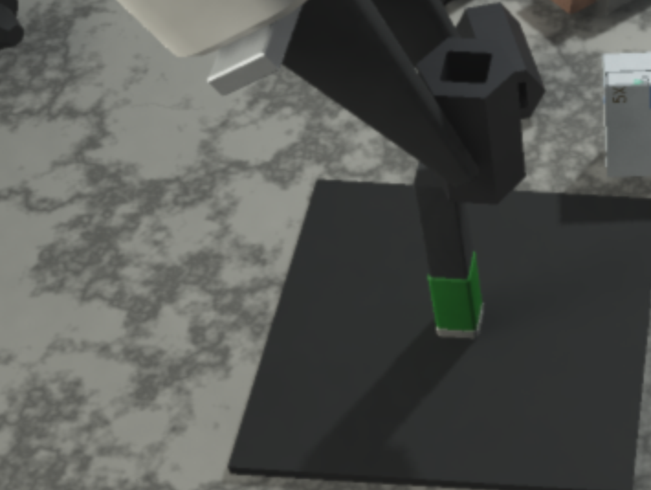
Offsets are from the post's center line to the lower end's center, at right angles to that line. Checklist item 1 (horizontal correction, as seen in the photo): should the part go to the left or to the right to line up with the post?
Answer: Left
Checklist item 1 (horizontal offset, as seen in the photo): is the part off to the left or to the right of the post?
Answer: Right
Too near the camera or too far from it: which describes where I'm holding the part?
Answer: Too near the camera.
